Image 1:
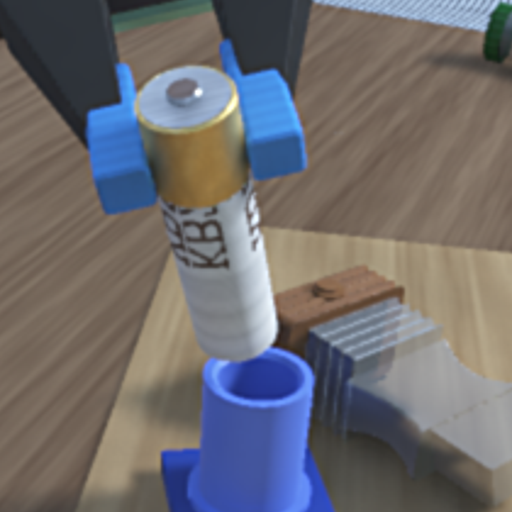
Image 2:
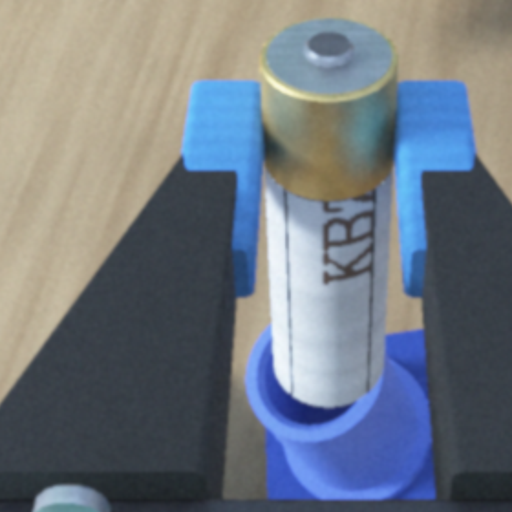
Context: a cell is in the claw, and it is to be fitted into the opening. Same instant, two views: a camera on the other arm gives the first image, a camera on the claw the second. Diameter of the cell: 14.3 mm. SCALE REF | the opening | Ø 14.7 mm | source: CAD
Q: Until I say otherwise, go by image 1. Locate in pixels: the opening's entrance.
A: (258, 375)
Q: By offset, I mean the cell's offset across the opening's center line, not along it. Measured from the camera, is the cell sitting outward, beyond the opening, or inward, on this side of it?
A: Outward
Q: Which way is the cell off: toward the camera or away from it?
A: Away from the camera, 1.3 mm.
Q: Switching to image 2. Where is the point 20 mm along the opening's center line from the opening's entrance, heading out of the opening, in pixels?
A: (272, 313)
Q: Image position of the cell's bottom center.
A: (329, 362)
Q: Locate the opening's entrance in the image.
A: (314, 370)
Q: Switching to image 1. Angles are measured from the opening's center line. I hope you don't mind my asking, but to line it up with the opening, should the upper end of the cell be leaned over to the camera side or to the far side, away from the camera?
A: Far side
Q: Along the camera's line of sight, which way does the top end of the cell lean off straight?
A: Toward the camera
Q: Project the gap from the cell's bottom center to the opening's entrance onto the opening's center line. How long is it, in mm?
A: 7.8 mm
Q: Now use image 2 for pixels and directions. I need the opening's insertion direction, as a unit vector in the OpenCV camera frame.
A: [0.25, 0.55, 0.80]
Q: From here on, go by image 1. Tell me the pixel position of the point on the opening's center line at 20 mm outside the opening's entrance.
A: (266, 275)
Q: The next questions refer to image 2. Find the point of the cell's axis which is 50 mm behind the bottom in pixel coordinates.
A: (329, 54)
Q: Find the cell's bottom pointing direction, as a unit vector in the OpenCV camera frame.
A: [0.00, 0.78, 0.62]
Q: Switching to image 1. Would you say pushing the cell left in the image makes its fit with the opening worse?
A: Yes
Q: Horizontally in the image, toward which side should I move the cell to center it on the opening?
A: The right.
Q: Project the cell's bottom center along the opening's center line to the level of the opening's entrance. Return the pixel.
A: (234, 369)
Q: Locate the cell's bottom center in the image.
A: (236, 331)
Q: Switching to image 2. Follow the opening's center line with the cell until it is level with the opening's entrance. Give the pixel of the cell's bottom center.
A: (343, 382)
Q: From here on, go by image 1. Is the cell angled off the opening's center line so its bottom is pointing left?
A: no
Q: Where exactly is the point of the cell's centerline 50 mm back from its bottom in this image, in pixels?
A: (184, 96)
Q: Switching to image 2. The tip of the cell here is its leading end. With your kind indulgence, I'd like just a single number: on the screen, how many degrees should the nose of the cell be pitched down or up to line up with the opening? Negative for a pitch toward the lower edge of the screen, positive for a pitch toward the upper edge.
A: +17.0°
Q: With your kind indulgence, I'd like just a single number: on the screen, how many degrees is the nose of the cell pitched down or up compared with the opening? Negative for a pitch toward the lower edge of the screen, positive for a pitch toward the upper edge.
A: -17.0°
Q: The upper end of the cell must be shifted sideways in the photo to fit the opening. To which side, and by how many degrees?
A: Left, 13.6°
